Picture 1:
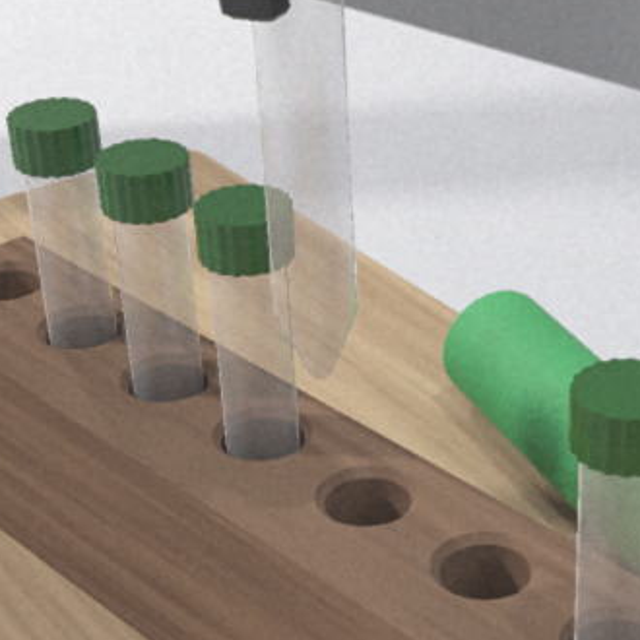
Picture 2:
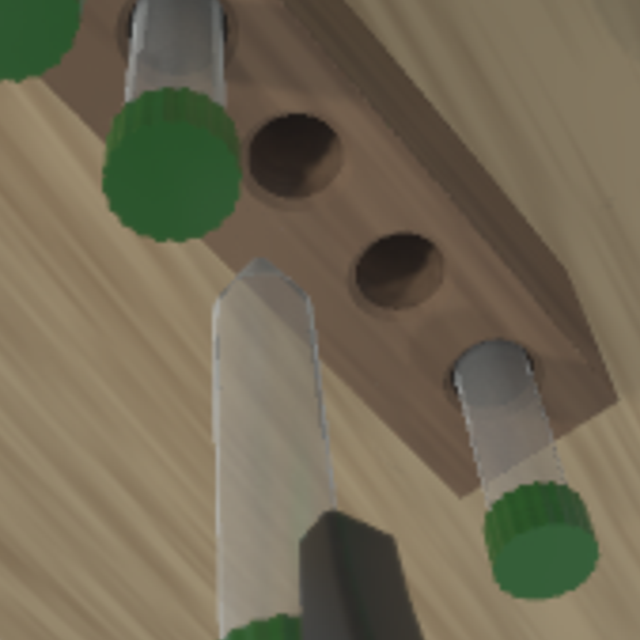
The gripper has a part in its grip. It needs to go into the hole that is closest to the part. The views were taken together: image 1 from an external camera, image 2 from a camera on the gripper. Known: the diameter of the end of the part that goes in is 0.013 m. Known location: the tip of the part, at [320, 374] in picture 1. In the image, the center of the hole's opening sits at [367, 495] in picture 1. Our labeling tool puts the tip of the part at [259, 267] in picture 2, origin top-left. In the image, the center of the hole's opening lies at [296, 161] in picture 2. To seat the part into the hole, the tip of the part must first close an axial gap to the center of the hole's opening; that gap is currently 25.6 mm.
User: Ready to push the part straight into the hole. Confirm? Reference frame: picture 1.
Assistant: No. Move the part 0.007 m right and 0.003 m away from the camera. Then guide it straight in.

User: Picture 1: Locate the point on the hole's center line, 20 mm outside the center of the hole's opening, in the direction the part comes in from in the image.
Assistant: [362, 393]

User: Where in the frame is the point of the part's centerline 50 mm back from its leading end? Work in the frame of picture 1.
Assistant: [301, 74]

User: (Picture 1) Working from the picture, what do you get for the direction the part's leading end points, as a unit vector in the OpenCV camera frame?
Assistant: [0.00, 0.85, 0.52]

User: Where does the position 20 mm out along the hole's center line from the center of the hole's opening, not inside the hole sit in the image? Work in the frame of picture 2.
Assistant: [305, 229]

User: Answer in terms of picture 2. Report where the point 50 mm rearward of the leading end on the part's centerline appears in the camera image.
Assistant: [277, 521]

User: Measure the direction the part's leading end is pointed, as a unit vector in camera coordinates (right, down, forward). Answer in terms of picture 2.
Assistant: [-0.04, -0.54, 0.84]

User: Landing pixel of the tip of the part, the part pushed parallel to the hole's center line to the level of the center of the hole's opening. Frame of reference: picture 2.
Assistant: [252, 176]

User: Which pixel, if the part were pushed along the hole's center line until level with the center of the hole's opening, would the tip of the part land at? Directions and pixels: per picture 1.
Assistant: [328, 506]

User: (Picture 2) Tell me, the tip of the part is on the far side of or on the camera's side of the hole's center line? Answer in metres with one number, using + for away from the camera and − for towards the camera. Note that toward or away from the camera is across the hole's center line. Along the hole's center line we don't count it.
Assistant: 0.002

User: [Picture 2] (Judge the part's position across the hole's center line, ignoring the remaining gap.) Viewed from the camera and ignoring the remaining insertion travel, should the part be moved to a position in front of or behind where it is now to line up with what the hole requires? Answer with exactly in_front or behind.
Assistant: in_front

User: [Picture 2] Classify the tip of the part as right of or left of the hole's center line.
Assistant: left

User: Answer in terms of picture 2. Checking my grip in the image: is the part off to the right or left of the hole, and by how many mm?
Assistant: Left, 7 mm
